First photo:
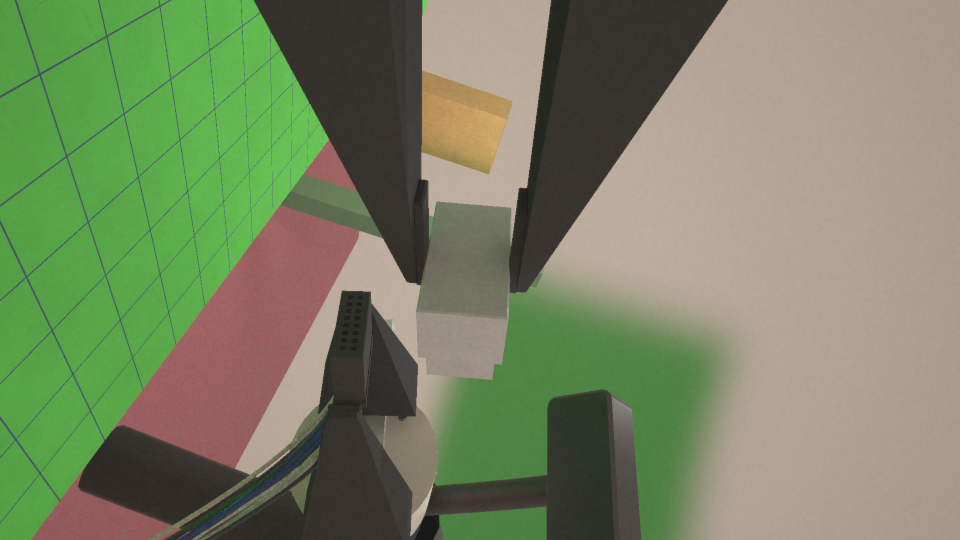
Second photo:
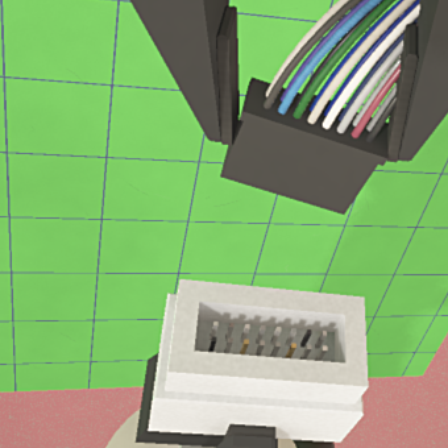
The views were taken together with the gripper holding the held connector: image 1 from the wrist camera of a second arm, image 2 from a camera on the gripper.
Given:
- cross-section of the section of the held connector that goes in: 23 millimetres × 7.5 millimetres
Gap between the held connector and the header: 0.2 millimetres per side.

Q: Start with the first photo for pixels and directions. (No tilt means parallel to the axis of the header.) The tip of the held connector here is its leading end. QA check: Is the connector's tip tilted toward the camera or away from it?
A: The tip is tilted 6° away from the camera.
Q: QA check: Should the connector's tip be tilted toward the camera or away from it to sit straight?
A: The tip should be tilted 6° toward the camera.
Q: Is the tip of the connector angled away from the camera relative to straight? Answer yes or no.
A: yes
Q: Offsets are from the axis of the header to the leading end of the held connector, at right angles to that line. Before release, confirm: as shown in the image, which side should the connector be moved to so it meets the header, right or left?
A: Right
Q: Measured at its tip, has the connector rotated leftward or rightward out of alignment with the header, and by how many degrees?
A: Rightward, 4°
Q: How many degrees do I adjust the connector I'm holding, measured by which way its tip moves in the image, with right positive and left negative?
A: -4°
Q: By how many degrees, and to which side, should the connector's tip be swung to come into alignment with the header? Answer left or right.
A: 4 degrees, left
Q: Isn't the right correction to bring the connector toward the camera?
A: Yes
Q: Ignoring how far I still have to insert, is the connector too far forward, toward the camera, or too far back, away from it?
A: It's too far back.
